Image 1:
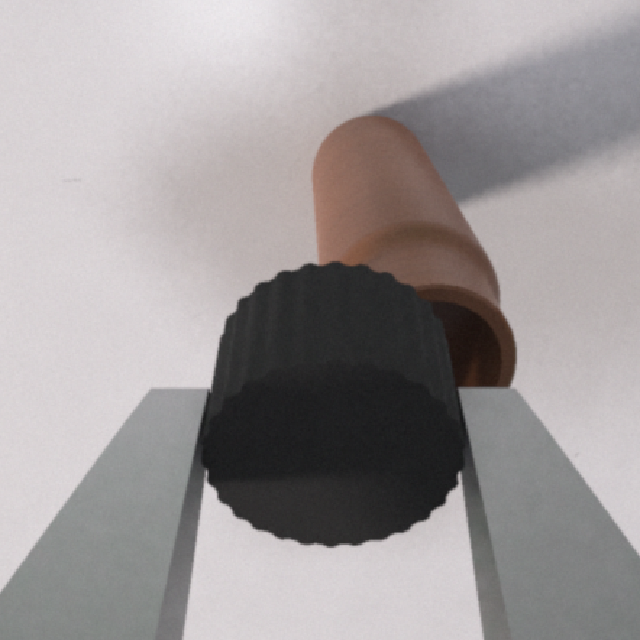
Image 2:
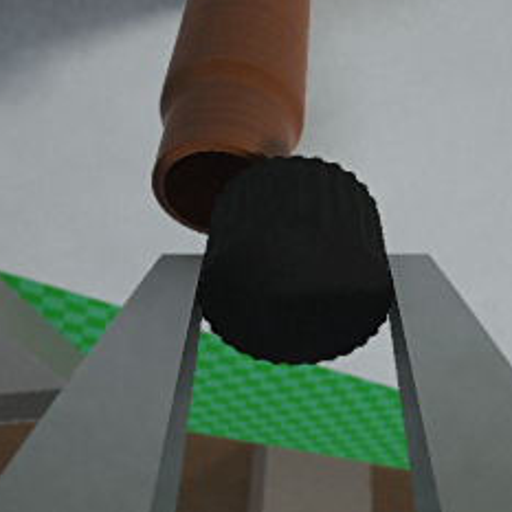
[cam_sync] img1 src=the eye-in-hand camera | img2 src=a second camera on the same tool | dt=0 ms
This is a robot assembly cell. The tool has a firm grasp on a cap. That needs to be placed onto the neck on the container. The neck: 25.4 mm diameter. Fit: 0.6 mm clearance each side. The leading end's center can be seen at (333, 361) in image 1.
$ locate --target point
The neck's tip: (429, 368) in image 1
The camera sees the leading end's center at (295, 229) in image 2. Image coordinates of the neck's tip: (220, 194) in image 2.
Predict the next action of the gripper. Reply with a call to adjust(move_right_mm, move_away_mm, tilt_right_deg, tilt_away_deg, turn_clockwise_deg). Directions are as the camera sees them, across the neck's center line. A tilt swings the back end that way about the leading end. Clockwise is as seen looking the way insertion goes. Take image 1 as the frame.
adjust(13.0, 6.7, 5, -10, 0)
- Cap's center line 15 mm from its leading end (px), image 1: (333, 436)
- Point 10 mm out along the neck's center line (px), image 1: (440, 402)
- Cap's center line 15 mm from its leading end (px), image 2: (295, 283)
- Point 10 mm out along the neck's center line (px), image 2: (213, 235)
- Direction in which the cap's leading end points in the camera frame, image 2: [0.00, -0.68, 0.73]
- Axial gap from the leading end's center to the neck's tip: 4.6 mm
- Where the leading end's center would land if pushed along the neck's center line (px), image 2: (296, 210)
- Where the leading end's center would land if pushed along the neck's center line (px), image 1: (331, 346)
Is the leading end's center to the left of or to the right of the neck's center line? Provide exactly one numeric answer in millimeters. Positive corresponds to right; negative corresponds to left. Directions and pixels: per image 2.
14.5
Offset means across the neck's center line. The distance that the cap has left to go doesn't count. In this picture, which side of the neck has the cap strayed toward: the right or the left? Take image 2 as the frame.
It has strayed toward the right.
